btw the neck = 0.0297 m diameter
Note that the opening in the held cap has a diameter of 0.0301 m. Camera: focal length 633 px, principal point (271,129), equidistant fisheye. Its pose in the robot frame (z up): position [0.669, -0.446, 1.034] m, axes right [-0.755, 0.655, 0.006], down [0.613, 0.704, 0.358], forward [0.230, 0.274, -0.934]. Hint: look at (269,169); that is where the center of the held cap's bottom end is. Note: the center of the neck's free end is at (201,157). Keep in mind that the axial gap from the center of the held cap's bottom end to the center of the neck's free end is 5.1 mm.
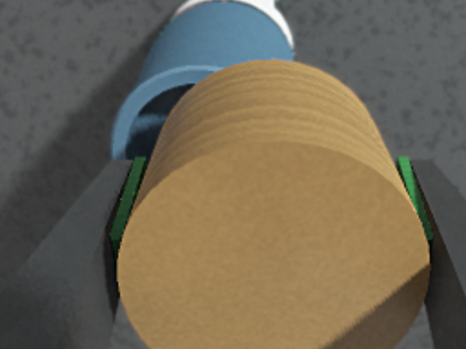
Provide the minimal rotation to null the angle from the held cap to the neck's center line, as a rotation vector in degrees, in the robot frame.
[1, 0, 0]
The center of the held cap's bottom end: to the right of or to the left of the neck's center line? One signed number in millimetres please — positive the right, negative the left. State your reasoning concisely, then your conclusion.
Leading end at (269,169), neck at (201,157)
Gap along the axis ≈ 5.1 mm
Pushed straight on, it lands at (269,155)
Its miss has a component of 67.1 px to the right
Scale that way ≈ 6.4 px/mm
Offset = 67.1 / 6.4 = 10.5 mm
Answer: 10.5
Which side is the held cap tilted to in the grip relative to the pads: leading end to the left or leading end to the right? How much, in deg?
left, 1°
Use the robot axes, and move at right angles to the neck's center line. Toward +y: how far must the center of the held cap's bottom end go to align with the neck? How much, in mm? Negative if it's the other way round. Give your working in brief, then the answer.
Move to the right ≈ -10.5 mm, along [-0.66, 0.75, 0.00]
Move away from the viewer ≈ 1.7 mm, along [0.75, 0.66, 0.00]
y: -10.5 × 0.75 + 1.7 × 0.66 = -6.8 mm
Answer: -6.8
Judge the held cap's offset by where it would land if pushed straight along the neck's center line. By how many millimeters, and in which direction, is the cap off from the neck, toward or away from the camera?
1.7 mm toward the camera
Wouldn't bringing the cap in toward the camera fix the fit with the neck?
No
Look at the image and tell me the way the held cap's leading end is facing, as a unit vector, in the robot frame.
[0.01, -0.02, -1.00]
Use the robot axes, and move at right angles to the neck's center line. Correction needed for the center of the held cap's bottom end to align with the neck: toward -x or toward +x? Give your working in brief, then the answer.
Move to the right ≈ -10.5 mm, along [-0.66, 0.75, 0.00]
Move away from the viewer ≈ 1.7 mm, along [0.75, 0.66, 0.00]
x: -10.5 × -0.66 + 1.7 × 0.75 = 8.2 mm
Answer: +x
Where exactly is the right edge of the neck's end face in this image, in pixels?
(291,168)
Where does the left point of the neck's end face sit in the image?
(113,146)
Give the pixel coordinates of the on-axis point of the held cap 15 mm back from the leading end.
(271,218)
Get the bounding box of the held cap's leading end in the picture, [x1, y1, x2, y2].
[156, 59, 381, 263]
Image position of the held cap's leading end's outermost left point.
(156,156)
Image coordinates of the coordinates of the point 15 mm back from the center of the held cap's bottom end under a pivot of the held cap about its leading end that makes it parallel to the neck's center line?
(269,217)
